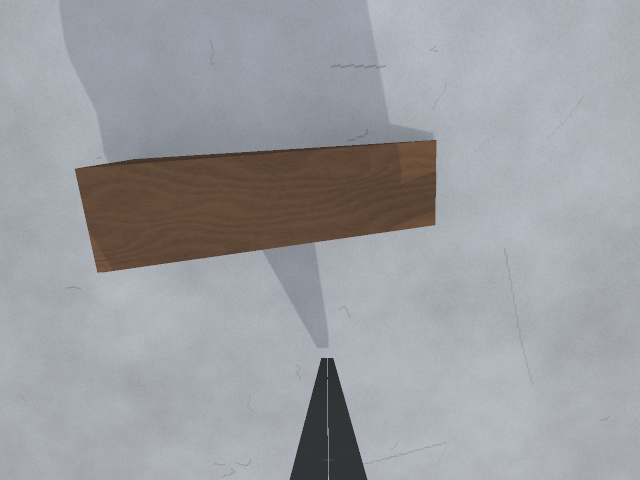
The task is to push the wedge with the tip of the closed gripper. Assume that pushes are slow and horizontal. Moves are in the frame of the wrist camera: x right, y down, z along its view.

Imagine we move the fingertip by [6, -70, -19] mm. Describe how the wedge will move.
It slides, and turns counterclockwise by about 15° (seen from above).

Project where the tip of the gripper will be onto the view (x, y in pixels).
[343, 195]

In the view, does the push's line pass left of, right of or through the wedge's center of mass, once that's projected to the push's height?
Right of it

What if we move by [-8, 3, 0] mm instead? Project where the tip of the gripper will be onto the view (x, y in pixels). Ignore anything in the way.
[309, 369]

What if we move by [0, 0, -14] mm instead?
[327, 373]

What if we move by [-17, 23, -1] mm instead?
[288, 416]
